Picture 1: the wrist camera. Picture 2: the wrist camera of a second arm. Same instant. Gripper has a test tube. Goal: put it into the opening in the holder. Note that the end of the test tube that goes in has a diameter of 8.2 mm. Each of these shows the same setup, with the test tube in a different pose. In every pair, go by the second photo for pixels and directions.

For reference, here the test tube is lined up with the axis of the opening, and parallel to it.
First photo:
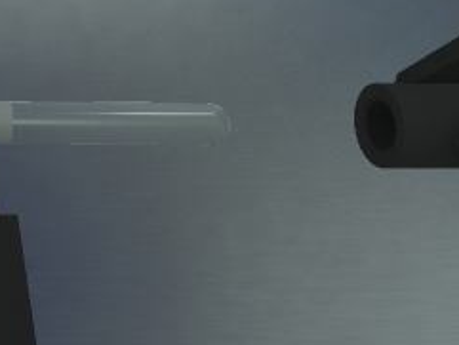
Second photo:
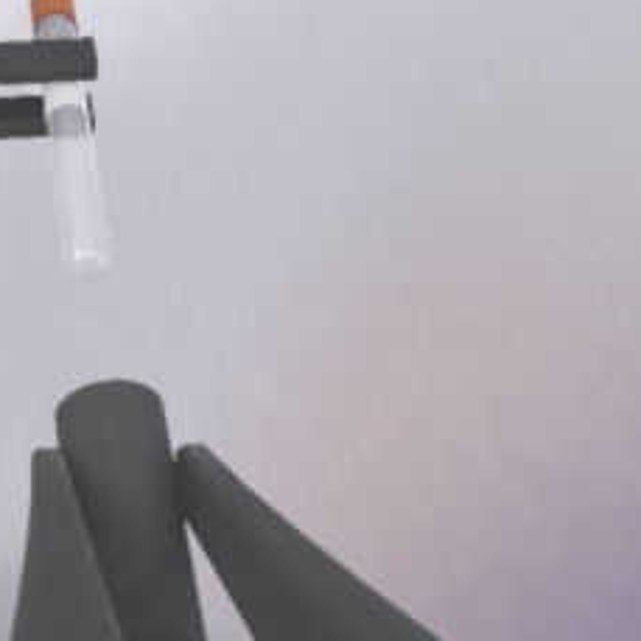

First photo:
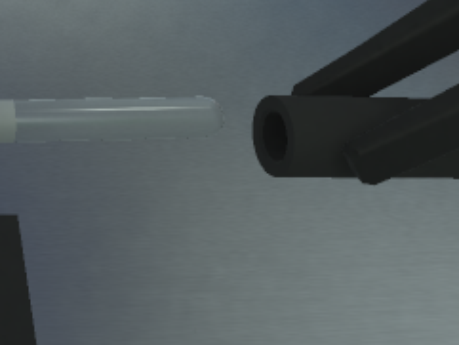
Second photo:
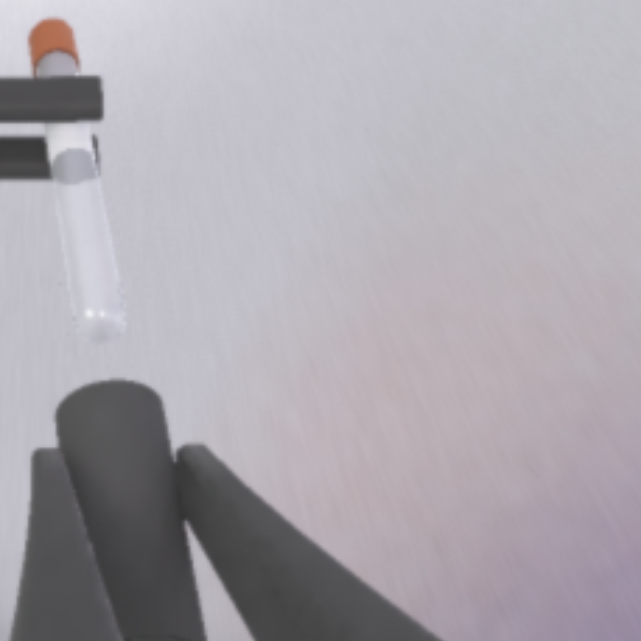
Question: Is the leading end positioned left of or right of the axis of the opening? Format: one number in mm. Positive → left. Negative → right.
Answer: -0.8
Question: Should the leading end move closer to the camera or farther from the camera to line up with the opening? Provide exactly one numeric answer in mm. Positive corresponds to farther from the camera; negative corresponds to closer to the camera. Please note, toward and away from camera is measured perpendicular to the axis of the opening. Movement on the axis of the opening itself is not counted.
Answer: 4.4
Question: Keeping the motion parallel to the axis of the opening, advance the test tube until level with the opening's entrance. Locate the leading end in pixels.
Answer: (111, 395)

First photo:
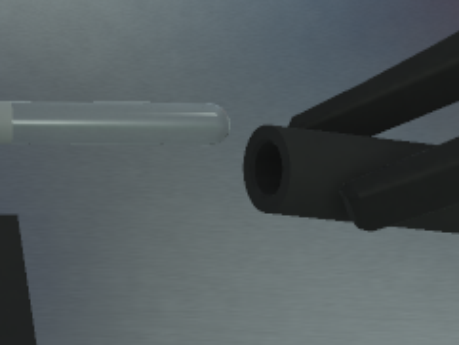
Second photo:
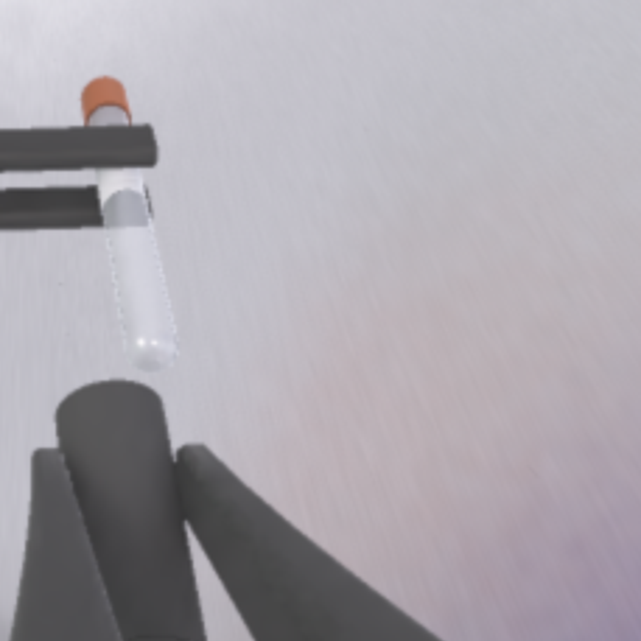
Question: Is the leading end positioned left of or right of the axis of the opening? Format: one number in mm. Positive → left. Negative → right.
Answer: -8.0
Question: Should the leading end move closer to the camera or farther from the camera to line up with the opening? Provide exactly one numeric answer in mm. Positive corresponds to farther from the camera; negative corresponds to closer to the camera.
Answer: 2.7
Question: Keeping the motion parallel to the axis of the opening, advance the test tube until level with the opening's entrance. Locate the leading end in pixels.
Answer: (160, 394)

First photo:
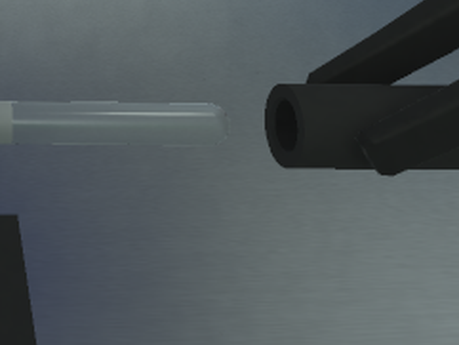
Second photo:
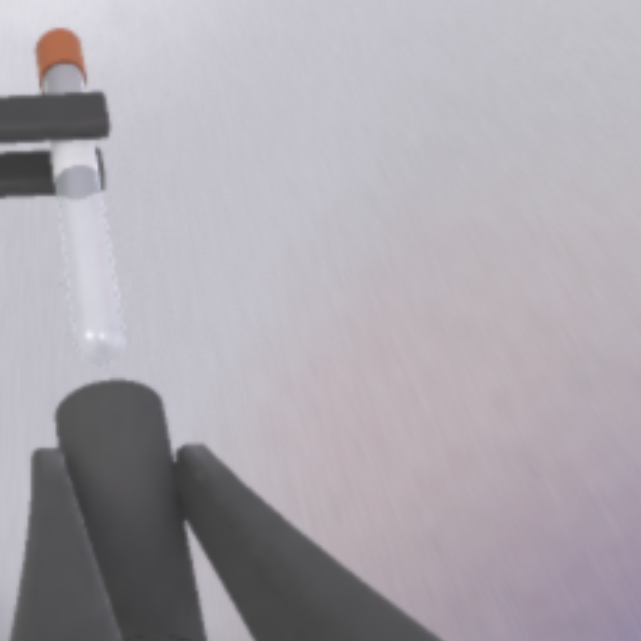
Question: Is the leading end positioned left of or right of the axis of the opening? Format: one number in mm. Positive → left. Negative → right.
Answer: -0.2
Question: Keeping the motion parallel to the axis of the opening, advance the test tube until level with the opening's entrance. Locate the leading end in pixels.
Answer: (110, 413)

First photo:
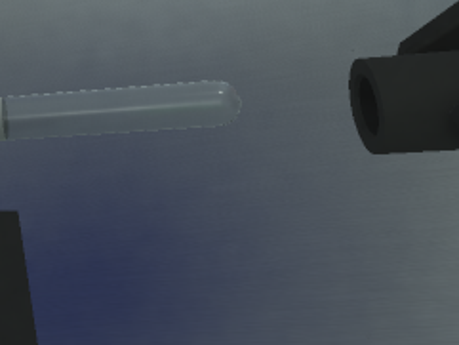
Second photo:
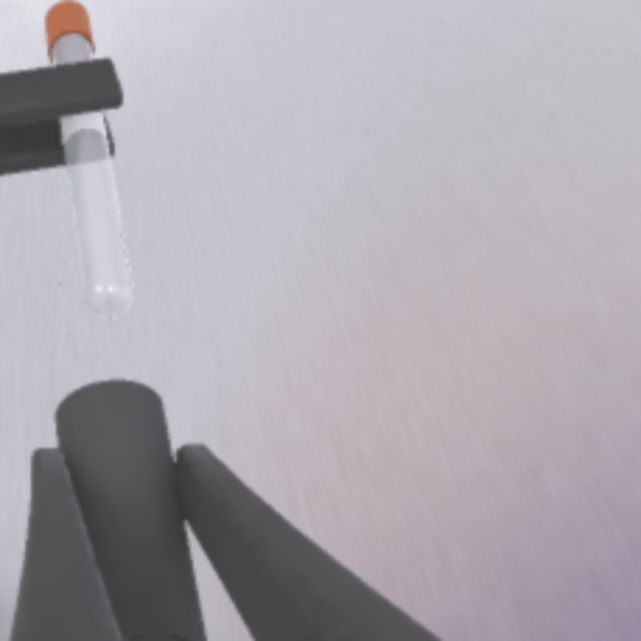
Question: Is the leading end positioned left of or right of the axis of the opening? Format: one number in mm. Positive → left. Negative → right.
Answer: -2.7
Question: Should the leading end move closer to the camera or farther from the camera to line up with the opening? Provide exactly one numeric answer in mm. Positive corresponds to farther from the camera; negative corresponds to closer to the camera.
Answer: 0.6
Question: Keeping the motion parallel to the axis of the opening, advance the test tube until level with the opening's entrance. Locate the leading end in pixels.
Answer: (126, 408)

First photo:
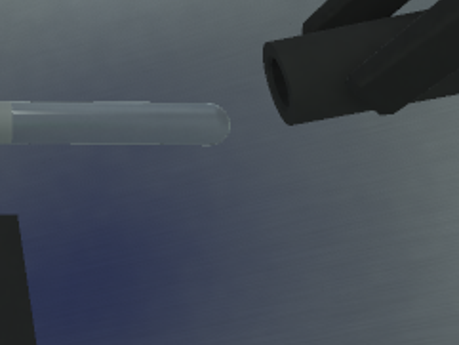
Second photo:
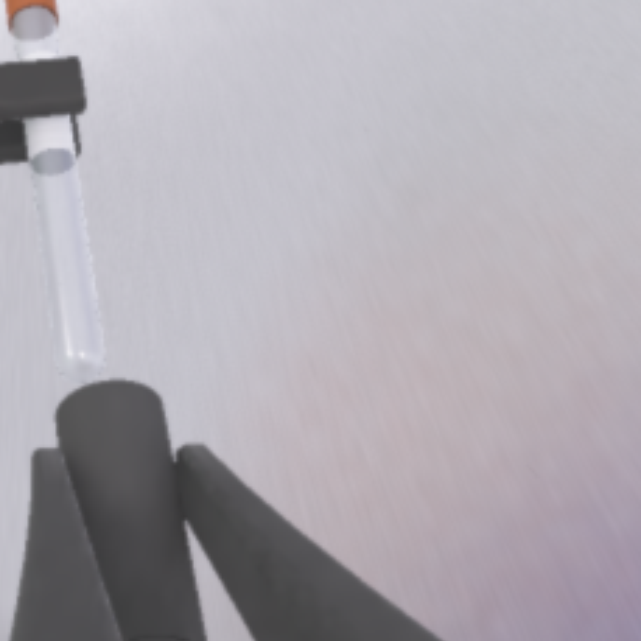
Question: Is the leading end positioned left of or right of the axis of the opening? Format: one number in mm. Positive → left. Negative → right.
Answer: 3.3
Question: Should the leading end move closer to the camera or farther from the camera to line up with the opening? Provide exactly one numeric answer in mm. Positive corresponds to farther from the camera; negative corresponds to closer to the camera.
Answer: -4.9
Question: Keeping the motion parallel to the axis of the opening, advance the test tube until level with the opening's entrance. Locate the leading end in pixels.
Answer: (90, 435)
